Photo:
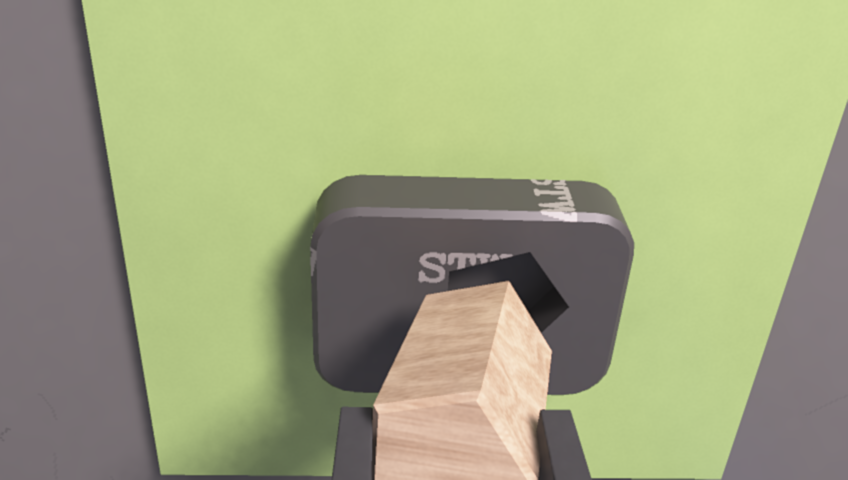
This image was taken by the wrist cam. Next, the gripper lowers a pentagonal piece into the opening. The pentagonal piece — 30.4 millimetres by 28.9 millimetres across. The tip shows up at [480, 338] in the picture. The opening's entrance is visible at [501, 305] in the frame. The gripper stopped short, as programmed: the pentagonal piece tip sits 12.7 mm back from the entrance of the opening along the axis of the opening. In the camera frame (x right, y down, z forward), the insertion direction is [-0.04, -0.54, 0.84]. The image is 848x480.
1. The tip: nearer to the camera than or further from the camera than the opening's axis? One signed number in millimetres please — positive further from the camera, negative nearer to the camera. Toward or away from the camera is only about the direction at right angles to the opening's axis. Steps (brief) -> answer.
Tip at [480, 338], opening at [501, 305]
Gap along the axis ≈ 12.7 mm
Pushed straight in, it lands at [476, 305]
Its miss has a component of 4.4 px nearer to the camera
Scale that way ≈ 3.35 px/mm
Offset = 4.4 / 3.35 = 1.3 mm
=> -1.3

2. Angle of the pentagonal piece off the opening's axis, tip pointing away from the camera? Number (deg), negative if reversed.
15

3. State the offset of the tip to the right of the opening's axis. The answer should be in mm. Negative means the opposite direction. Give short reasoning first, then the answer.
Tip at [480, 338], opening at [501, 305]
Gap along the axis ≈ 12.7 mm
Pushed straight in, it lands at [476, 305]
Its miss has a component of 25.2 px to the left
Scale that way ≈ 4.2 px/mm
Offset = 25.2 / 4.2 = 6.0 mm
=> -6.0

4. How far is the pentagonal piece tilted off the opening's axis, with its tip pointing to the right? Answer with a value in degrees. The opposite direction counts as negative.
10

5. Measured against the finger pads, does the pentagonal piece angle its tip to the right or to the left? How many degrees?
13° right
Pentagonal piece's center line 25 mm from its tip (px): [465, 391]
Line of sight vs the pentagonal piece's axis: 26°
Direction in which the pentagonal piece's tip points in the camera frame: [0.18, -0.32, 0.93]
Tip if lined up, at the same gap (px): [507, 339]
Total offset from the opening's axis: 6.1 mm
